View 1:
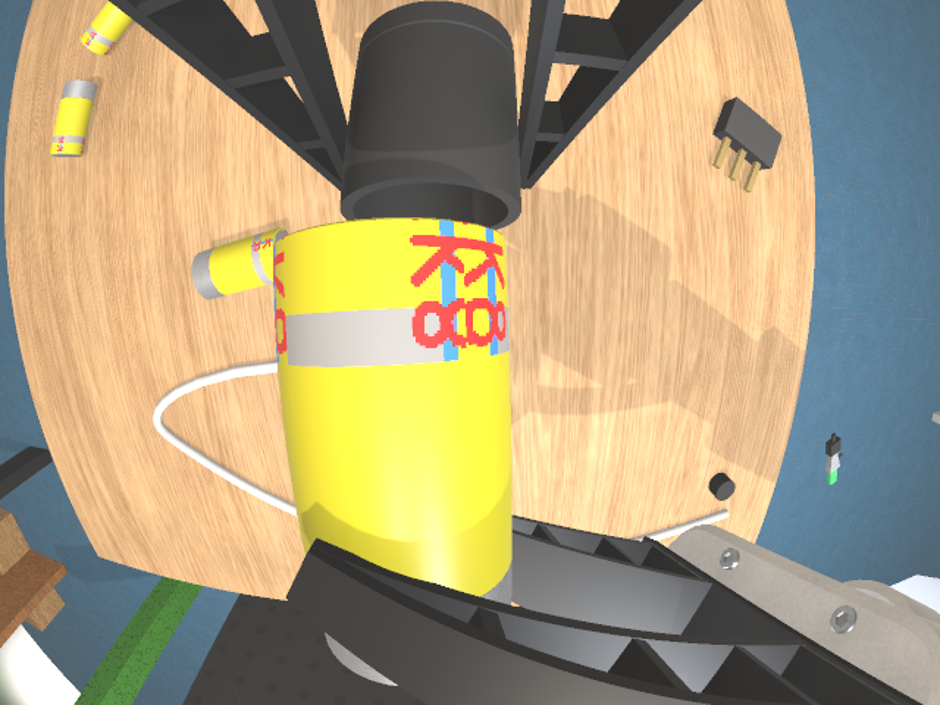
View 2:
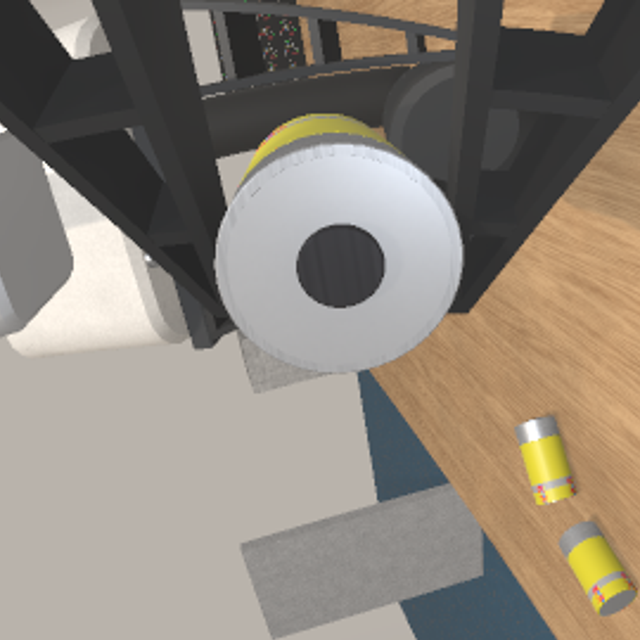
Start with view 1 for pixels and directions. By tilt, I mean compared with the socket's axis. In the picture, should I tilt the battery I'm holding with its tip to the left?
No

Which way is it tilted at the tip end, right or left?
left

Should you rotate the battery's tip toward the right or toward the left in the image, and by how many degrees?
Toward the right, 3°

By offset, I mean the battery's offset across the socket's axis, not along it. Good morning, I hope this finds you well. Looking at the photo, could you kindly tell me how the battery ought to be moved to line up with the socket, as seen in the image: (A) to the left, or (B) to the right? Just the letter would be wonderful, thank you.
B

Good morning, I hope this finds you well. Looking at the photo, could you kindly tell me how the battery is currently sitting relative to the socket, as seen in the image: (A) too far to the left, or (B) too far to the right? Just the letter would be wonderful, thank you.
A

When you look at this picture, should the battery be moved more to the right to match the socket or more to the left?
right

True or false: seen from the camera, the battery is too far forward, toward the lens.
True

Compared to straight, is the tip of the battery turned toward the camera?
Yes
